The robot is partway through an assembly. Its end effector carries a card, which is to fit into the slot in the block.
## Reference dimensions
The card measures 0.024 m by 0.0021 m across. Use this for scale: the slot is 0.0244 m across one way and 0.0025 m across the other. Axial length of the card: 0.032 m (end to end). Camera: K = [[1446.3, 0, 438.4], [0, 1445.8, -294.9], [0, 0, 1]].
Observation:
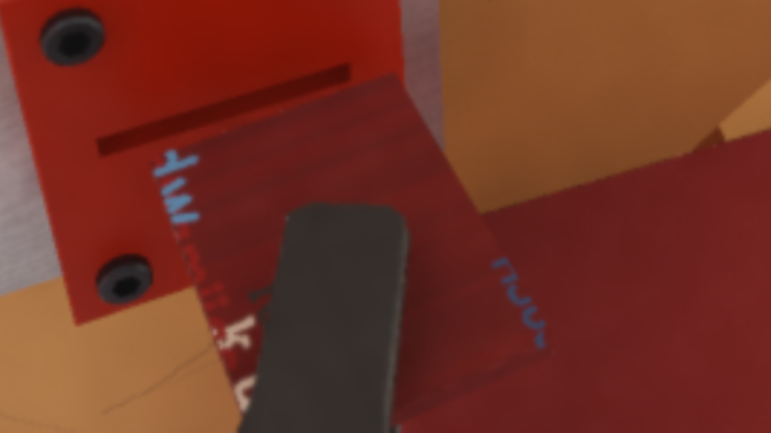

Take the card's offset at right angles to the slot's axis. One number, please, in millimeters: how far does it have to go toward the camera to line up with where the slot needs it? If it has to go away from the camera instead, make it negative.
+0.9 mm
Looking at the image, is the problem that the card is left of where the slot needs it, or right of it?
It's right of it.
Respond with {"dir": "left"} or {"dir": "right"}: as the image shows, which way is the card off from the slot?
{"dir": "right"}
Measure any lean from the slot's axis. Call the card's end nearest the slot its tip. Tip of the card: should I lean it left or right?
Right.
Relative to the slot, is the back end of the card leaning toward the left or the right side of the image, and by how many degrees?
Toward the right side, 3 degrees
